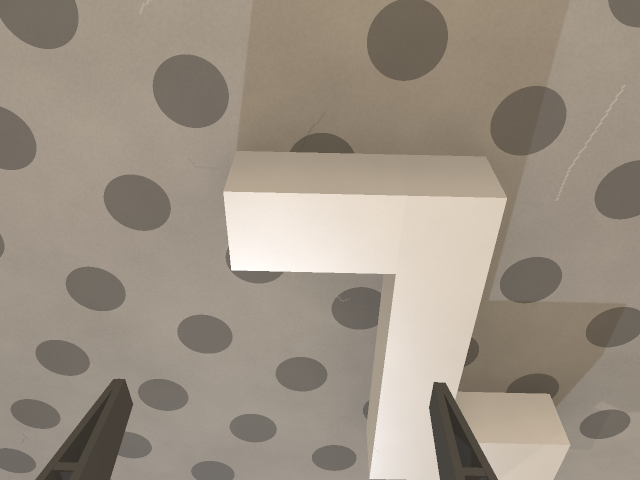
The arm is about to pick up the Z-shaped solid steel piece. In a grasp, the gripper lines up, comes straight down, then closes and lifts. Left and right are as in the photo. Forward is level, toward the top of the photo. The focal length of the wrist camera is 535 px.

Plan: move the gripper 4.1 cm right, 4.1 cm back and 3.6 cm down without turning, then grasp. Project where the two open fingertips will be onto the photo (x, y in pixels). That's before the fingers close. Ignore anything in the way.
[320, 385] and [528, 387]

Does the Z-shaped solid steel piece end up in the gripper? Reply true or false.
false
